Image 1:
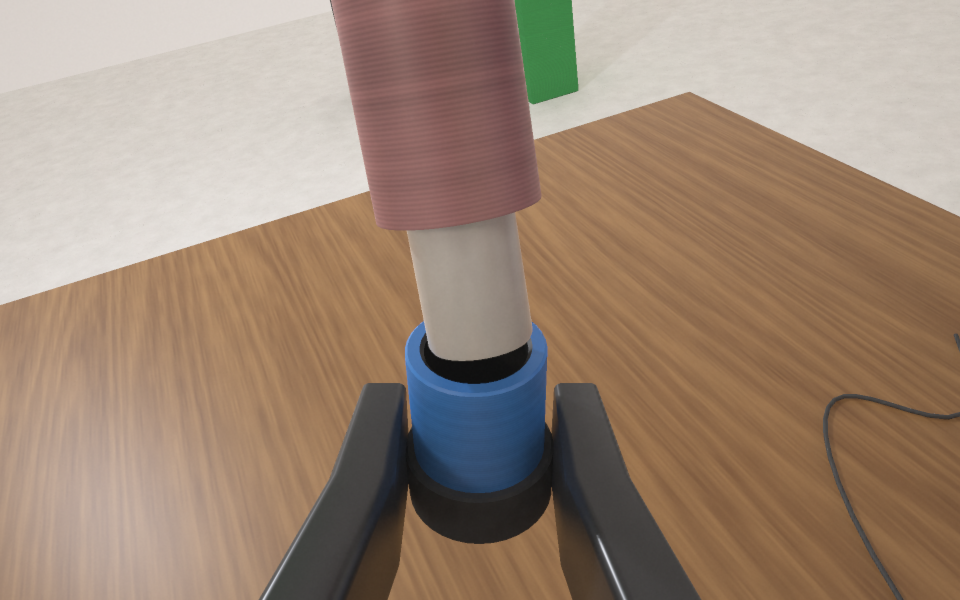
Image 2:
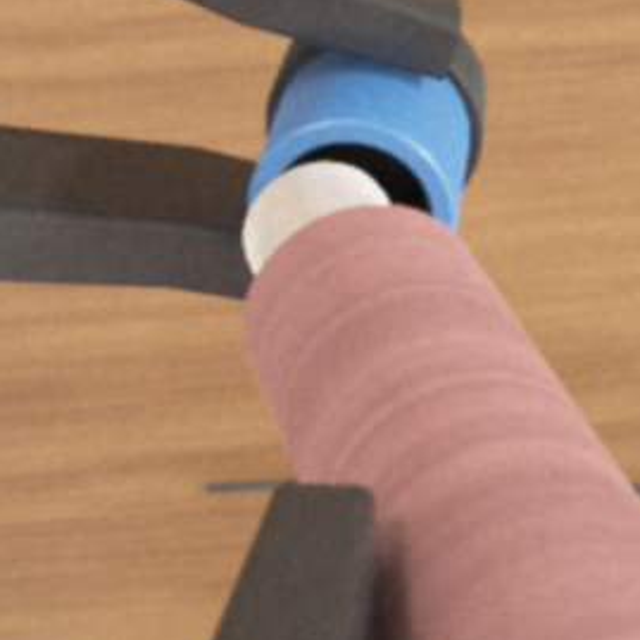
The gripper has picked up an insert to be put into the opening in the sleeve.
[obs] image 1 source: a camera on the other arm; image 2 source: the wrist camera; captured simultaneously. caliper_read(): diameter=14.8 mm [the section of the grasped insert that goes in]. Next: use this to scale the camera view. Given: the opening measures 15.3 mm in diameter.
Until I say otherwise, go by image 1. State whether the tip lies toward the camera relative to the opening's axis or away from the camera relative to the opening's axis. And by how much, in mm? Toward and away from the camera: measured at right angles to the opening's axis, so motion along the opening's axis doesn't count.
2.9 mm toward
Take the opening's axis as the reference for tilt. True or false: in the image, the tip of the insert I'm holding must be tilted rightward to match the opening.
False
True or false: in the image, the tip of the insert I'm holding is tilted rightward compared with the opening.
True
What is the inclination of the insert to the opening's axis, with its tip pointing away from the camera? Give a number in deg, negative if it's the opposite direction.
-19
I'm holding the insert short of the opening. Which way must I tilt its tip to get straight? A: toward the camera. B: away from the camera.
B
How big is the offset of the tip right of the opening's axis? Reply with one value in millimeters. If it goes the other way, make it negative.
0.8
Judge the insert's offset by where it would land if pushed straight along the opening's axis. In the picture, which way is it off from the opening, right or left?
right
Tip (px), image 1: [481, 341]
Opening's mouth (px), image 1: [475, 345]
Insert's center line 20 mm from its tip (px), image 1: [457, 202]
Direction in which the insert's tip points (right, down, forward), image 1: [0.16, 0.94, 0.29]
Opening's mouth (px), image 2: [351, 216]
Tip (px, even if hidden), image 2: [317, 229]
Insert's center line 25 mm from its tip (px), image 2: [381, 347]
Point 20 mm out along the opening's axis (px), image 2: [325, 315]
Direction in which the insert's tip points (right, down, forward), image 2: [-0.35, -0.45, 0.82]
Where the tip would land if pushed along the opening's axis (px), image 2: [321, 214]
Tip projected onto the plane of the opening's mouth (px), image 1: [481, 358]
